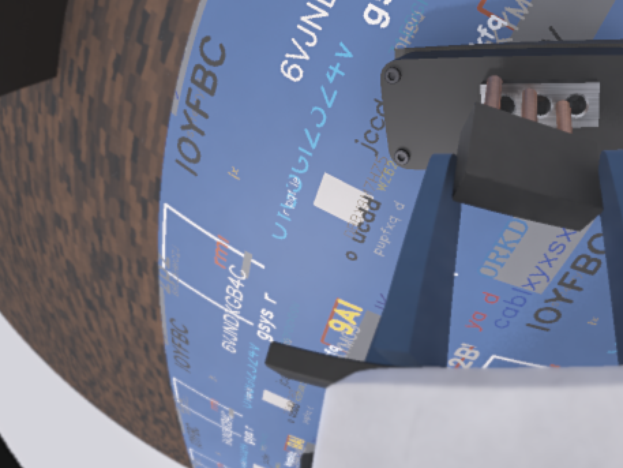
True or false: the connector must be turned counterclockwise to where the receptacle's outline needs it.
True
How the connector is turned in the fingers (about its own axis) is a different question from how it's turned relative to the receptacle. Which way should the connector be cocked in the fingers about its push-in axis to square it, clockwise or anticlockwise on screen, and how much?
anticlockwise, 26°
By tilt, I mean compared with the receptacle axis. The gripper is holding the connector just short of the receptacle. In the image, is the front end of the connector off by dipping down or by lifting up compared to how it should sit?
up
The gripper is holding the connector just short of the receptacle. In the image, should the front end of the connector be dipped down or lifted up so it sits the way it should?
down
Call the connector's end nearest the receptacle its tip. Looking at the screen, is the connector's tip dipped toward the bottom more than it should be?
No
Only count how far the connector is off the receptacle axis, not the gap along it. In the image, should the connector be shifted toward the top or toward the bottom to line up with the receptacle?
Toward the bottom
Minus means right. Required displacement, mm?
-4 mm
